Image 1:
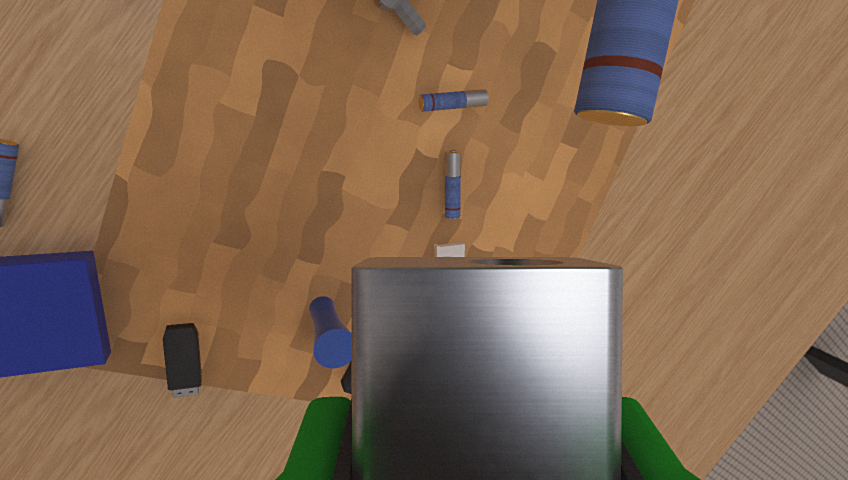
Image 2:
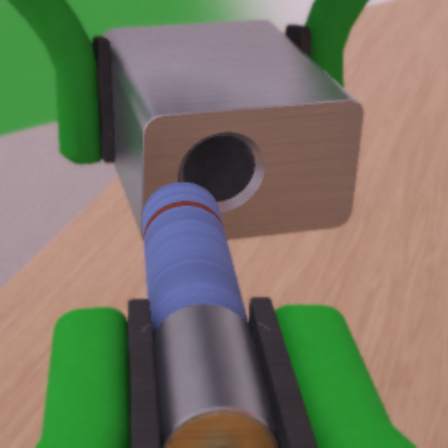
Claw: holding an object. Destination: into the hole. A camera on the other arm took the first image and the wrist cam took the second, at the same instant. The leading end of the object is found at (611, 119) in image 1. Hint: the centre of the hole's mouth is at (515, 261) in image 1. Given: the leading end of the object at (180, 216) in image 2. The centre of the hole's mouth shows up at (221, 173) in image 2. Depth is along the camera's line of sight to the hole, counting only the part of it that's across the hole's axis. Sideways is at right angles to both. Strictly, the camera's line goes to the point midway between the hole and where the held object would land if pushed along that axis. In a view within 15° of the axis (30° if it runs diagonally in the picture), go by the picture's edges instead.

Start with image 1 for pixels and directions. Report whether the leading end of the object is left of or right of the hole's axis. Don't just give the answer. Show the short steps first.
Leading end at (611, 119), hole at (515, 261)
Gap along the axis ≈ 20.6 mm
Pushed straight in, it lands at (609, 264)
Its miss has a component of 94.5 px right
Scale that way ≈ 6.97 px/mm
Offset = 94.5 / 6.97 = 13.6 mm
=> Right

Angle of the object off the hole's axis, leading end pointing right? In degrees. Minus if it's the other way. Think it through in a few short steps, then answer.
Leading end at (611, 119)
10 mm back along its center line: (626, 47)
If it were straight, that would be at (611, 47)
The difference has a component of 14.8 px right
At about 7.62 px/mm, that's 14.8 / 7.62 = 1.9 mm
Its rear end leans asin(1.9 / 10) = 11° that way, so its leading end points left
=> -11

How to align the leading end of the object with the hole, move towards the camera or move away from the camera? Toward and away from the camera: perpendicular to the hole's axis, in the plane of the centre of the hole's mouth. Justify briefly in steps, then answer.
Image 1: leading end at (611, 119), hole at (515, 261)
Image 2: leading end at (180, 216), hole at (221, 173)
Let g be the gap along the axis, d the offset away from image 1's camera, and s the offset to the right in image 1
s ≈ 13.5 mm
In image 1 it looks 20.3 mm out along the axis: 1.0 g + 0.07 d - 0.01 s = 20.3
In image 2 it looks -7.7 mm across the axis (right is positive): -0.71 d - 0.71 s = -7.7
Solving: g = 20.6 mm, d = -2.7 mm
=> Away
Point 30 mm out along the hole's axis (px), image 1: (516, 66)
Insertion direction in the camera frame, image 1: [0.00, 1.00, 0.02]
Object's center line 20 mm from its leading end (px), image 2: (194, 300)
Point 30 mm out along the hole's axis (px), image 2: (290, 285)
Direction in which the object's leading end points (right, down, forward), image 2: [-0.03, -0.28, 0.96]
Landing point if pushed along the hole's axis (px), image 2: (147, 146)
